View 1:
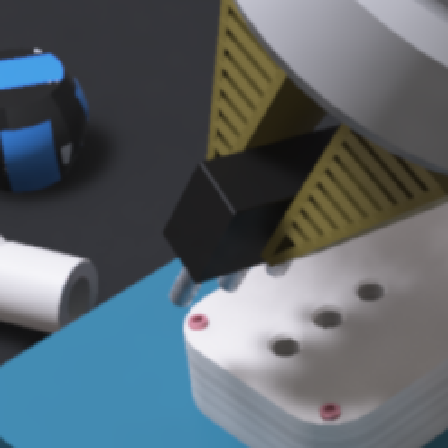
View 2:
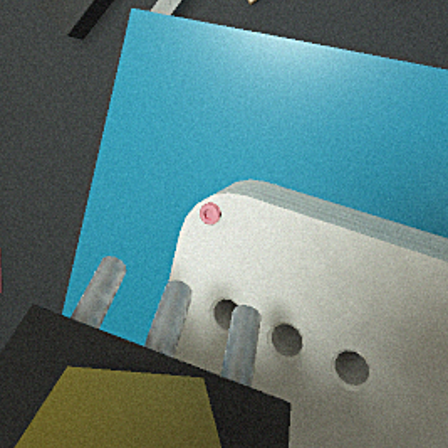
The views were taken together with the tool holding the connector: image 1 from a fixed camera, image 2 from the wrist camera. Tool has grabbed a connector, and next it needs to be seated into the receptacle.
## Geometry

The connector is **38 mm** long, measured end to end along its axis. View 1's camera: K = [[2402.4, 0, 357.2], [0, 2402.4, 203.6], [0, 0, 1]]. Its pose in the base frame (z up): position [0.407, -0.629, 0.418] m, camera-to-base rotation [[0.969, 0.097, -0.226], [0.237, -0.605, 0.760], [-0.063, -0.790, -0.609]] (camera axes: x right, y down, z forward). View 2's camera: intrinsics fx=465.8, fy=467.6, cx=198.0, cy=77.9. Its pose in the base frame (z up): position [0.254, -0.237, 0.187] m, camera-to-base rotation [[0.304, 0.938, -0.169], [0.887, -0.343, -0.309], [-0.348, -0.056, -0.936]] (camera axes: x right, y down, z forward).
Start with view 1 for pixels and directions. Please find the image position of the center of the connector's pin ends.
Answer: [228, 283]

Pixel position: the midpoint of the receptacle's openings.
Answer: [328, 316]

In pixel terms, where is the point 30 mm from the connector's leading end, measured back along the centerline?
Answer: [280, 191]

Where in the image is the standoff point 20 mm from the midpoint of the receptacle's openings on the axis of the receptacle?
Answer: [321, 241]

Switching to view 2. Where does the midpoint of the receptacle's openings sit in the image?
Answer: [286, 341]

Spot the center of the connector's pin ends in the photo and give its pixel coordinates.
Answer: [179, 290]

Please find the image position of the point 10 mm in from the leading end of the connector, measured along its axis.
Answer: [161, 343]

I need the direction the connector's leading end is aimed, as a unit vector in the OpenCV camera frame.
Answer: [0.23, -0.40, 0.89]

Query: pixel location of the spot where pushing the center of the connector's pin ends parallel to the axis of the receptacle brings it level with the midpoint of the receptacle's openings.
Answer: [208, 262]

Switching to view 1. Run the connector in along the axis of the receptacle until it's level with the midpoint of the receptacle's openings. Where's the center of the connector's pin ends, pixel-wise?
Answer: [235, 340]

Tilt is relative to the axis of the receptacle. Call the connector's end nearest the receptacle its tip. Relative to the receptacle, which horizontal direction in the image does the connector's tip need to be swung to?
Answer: Right

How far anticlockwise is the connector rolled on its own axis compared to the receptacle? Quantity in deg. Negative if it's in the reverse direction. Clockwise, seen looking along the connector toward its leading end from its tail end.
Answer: -7

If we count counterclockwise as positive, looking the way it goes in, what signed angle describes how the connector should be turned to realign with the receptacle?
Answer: 7°

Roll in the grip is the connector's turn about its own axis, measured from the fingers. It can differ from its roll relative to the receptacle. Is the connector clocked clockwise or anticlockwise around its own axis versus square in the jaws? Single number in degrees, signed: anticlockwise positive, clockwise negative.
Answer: -7

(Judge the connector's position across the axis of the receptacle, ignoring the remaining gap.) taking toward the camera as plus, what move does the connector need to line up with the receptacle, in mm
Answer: -4 mm

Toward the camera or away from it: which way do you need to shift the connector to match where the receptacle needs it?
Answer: Away

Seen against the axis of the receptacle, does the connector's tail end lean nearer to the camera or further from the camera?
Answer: Nearer

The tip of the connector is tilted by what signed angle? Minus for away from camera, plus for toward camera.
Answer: -14°
